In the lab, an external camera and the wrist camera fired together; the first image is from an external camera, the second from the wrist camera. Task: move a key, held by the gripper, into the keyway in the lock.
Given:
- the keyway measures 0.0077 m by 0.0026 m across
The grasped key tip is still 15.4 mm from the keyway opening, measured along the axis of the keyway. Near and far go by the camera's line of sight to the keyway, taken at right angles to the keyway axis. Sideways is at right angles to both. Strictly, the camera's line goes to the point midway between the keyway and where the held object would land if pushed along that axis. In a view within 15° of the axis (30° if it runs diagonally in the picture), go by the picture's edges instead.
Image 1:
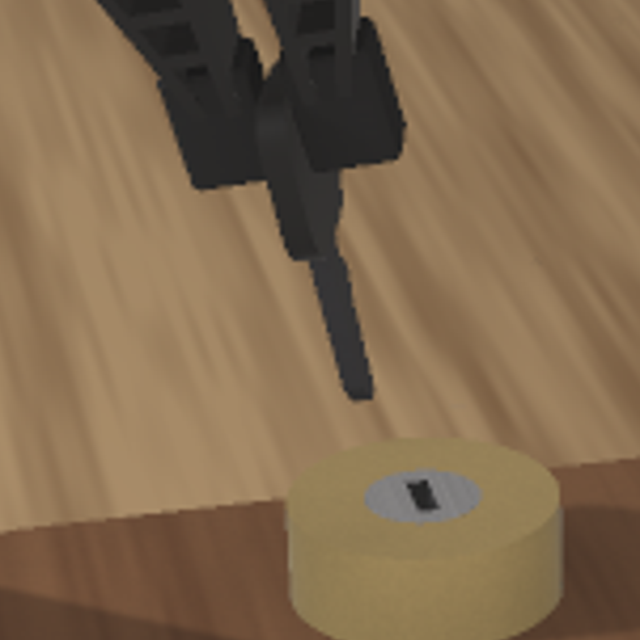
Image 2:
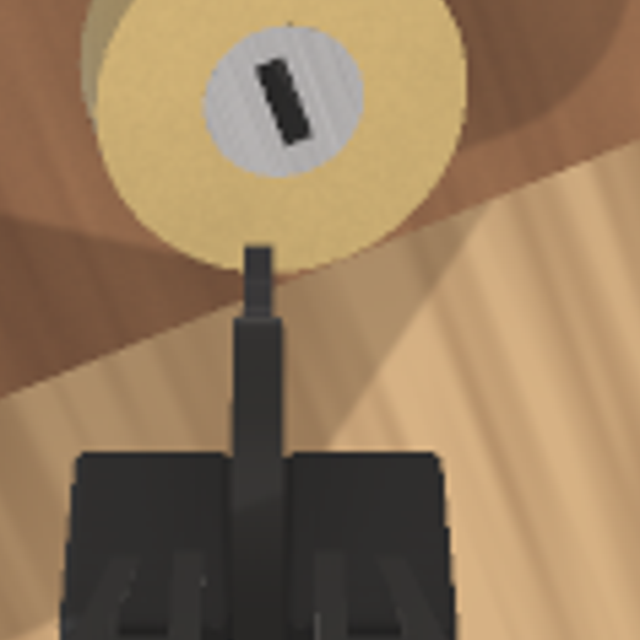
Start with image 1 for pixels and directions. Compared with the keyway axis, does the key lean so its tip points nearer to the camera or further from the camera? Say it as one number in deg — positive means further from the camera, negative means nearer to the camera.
+3

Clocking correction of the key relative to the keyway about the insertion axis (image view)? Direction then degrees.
CCW 19 deg

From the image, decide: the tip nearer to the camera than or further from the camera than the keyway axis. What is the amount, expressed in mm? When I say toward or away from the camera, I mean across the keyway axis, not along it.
5.8 mm nearer

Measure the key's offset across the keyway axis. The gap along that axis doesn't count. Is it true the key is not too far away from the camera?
Yes

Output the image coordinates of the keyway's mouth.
[422, 496]

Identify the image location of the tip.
[364, 396]

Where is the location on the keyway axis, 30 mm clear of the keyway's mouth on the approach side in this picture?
[413, 252]

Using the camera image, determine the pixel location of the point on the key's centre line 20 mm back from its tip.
[321, 238]

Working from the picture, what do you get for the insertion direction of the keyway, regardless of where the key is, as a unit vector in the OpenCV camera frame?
[0.05, 0.96, 0.29]

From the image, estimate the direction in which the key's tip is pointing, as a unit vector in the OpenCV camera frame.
[0.24, 0.91, 0.33]

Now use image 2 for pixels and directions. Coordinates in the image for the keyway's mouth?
[284, 101]

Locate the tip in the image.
[258, 258]

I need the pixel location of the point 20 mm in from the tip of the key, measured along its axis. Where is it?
[258, 404]

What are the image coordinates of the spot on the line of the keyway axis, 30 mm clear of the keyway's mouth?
[366, 251]

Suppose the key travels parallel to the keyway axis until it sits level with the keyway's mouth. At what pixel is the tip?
[224, 181]

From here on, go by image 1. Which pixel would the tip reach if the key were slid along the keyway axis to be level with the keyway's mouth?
[369, 521]

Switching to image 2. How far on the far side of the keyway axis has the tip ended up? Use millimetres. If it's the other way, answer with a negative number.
+4.1

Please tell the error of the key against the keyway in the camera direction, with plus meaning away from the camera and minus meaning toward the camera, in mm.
+4.1 mm
